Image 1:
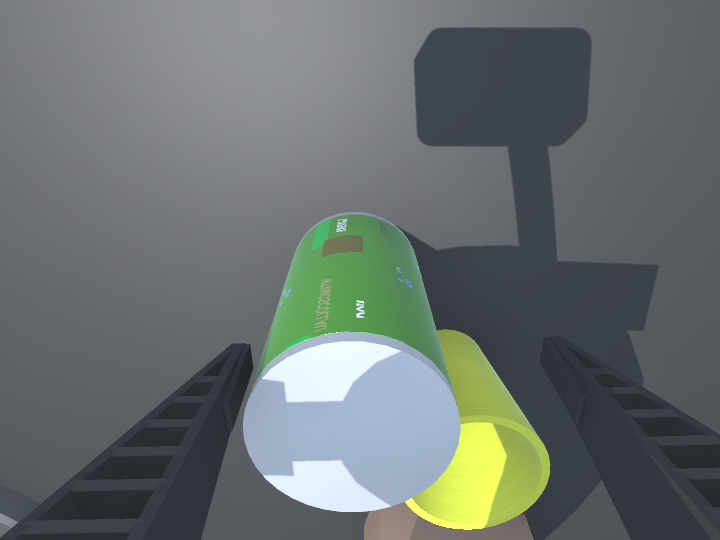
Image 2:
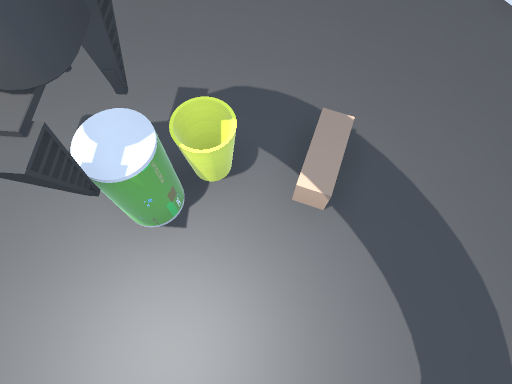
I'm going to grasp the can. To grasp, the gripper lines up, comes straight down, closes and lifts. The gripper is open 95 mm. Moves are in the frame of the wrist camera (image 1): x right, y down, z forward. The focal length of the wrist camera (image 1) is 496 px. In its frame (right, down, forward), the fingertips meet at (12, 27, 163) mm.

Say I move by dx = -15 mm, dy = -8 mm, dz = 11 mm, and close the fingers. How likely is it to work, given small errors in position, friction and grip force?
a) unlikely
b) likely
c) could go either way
c
